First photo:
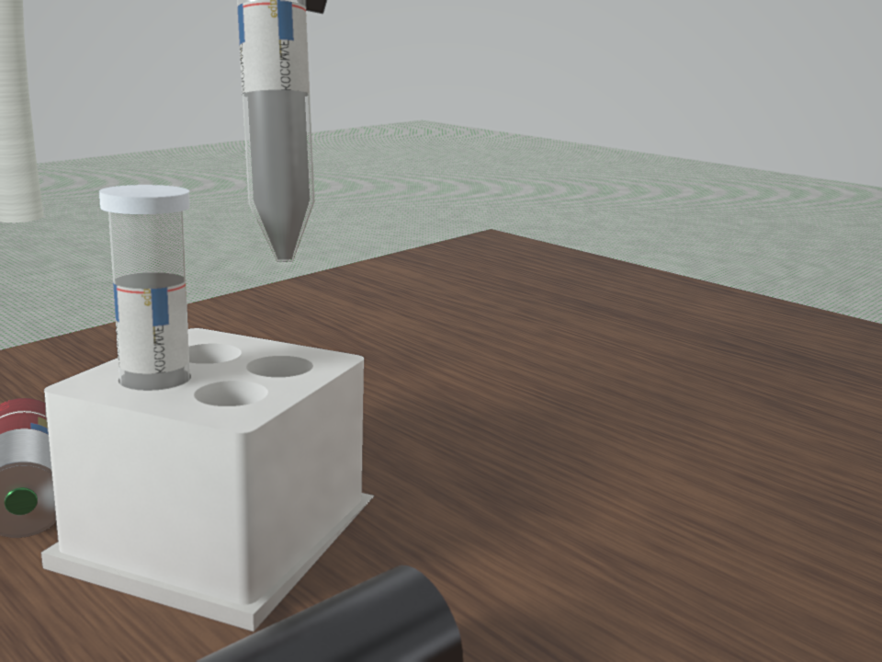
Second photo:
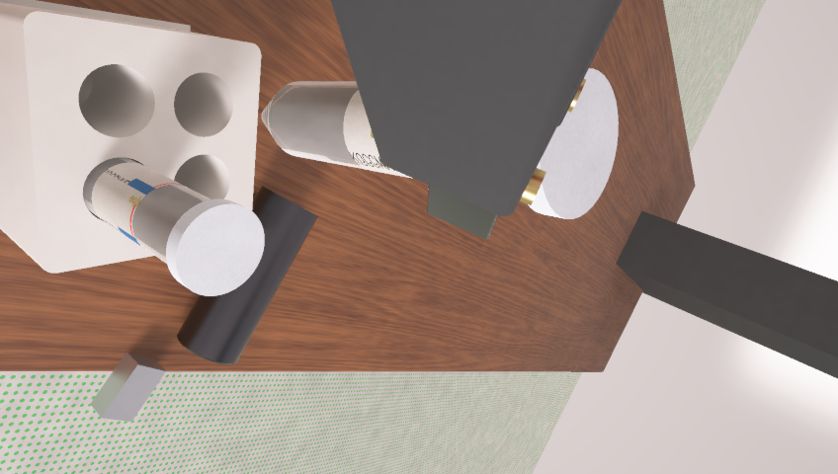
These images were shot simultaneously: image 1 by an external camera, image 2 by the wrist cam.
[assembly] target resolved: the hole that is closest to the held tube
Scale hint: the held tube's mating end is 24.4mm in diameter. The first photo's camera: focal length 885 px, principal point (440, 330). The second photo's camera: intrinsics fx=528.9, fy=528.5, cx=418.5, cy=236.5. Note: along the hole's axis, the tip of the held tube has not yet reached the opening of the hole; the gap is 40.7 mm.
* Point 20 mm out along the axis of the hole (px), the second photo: (233, 114)

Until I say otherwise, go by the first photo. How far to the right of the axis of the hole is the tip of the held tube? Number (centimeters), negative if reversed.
+0.2

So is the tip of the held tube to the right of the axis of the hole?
Yes
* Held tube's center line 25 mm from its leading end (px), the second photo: (307, 120)
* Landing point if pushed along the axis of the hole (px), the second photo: (207, 97)
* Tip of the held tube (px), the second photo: (269, 116)
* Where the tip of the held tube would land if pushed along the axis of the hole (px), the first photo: (285, 364)
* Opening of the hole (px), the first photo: (279, 366)
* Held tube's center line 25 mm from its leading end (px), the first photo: (281, 194)
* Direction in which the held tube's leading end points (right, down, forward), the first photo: [0.03, 0.99, 0.13]
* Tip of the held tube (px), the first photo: (285, 261)

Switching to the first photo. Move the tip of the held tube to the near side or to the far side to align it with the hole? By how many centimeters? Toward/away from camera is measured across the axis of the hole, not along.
0.2 cm to the near side

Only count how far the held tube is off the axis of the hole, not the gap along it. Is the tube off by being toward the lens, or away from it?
Away from the lens, 2 mm.
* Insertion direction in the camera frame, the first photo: [-0.04, 0.96, 0.29]
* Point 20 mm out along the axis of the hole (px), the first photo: (279, 316)

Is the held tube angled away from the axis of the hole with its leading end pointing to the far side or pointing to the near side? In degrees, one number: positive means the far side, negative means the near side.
-10

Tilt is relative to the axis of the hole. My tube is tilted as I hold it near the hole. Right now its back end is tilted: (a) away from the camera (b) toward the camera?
a

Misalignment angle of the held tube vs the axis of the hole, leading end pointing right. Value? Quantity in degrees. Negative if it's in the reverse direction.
+2

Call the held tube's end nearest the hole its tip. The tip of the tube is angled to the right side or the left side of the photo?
It is angled to the right side.
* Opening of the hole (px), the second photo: (205, 105)
